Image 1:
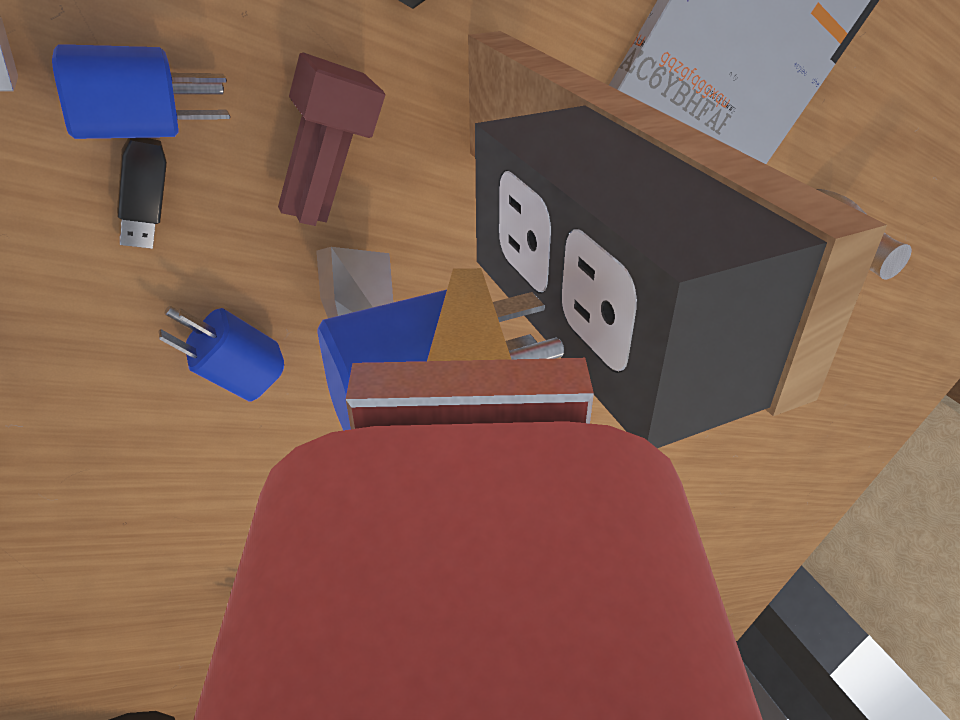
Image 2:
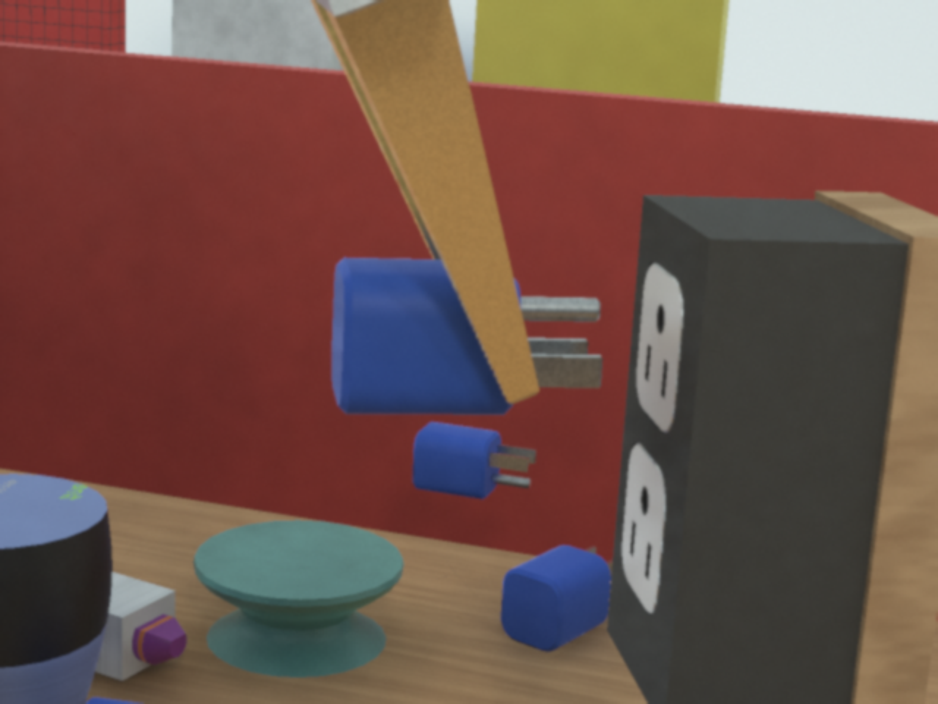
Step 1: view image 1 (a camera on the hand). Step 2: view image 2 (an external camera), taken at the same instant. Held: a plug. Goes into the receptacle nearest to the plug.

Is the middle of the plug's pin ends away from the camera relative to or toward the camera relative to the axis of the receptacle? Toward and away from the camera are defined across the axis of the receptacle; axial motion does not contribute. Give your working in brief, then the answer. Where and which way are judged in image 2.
Image 2: leading end at (595, 338), receptacle at (658, 346)
Image 1: leading end at (548, 333), receptacle at (594, 300)
Let g be the gap along the axis, d the offset away from image 2's camera, and s the offset downward in image 2
s ≈ -1.5 mm
In image 2 it looks 12.5 mm out along the axis: 0.96 g + 0.28 d = 12.5
In image 1 it looks 4.7 mm across the axis (down is positive): -0.91 d - 0.4 s = 4.7
Solving: g = 14.3 mm, d = -4.5 mm
Final answer: Toward
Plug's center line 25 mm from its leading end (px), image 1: (452, 360)
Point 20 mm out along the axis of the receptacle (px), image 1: (522, 319)
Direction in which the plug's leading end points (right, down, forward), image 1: [0.91, -0.26, 0.32]
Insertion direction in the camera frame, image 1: [0.91, -0.26, 0.32]
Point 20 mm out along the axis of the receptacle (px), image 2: (563, 345)
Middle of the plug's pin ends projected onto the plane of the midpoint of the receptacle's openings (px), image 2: (664, 339)
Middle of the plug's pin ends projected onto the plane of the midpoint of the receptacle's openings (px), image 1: (598, 319)
